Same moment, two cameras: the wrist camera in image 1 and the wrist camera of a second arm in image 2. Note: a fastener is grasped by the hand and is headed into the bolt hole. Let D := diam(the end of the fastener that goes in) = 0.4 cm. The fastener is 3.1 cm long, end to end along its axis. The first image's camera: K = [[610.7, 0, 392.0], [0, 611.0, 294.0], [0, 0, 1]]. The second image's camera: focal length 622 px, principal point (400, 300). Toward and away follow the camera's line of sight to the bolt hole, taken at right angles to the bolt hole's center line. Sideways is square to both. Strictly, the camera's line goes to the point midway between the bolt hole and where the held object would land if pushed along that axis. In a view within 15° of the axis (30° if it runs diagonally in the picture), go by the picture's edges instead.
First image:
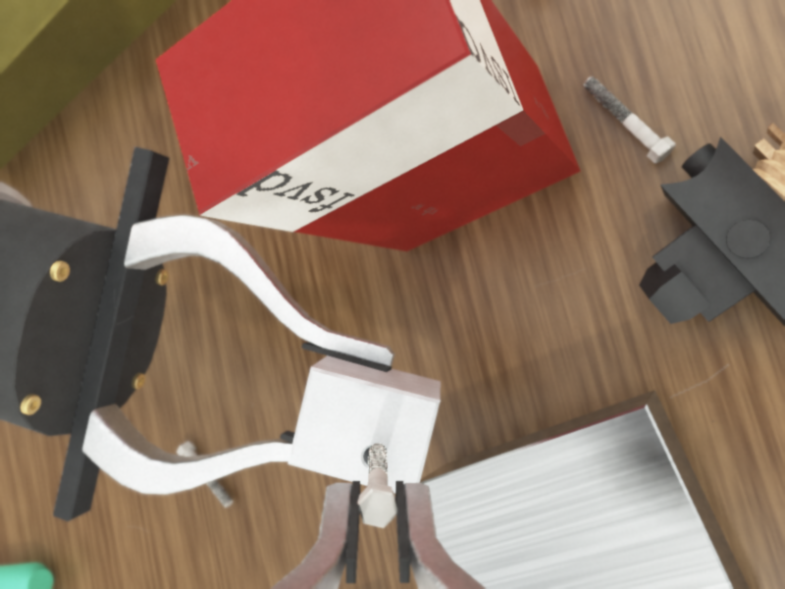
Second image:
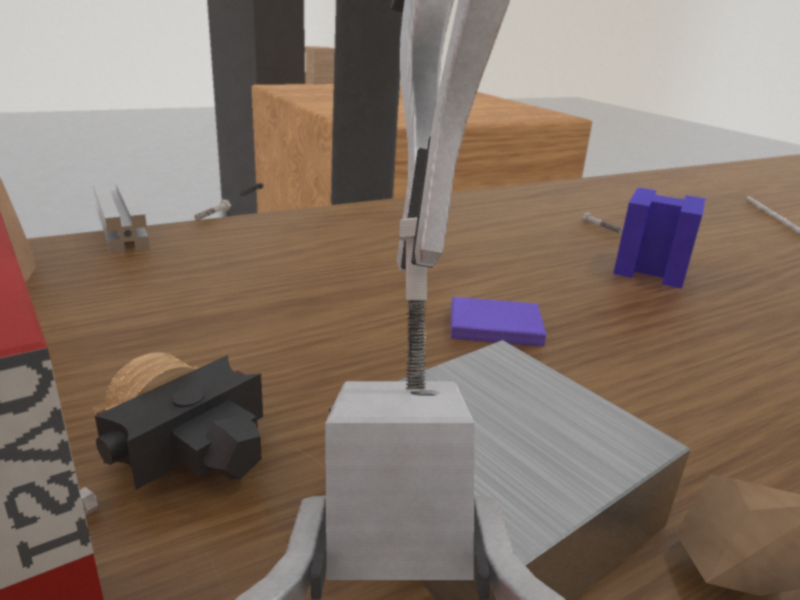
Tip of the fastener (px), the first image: (377, 451)
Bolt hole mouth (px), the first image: (372, 457)
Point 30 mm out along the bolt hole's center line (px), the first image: (352, 507)
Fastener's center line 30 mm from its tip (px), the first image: (377, 505)
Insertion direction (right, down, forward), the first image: [0.08, -0.03, 1.00]
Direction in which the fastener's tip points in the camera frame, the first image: [-0.02, -0.06, 1.00]
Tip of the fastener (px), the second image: (416, 390)
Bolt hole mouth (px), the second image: (425, 392)
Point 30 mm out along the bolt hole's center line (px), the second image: (425, 227)
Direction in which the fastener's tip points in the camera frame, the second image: [0.00, 1.00, -0.05]
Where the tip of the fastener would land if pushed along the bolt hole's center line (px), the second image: (416, 392)
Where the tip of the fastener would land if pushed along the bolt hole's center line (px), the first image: (378, 450)

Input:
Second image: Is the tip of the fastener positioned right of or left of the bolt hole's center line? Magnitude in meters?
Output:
Left, 0.0017 m

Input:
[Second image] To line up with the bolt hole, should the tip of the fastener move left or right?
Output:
Right

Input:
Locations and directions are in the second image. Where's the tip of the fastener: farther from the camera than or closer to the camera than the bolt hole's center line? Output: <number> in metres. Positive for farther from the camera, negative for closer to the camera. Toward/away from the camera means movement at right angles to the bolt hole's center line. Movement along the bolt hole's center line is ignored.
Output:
0.0007

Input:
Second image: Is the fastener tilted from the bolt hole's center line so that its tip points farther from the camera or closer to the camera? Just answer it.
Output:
Closer

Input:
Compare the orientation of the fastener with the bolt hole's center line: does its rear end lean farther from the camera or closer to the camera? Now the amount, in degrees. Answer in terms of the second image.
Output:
Farther, 6°
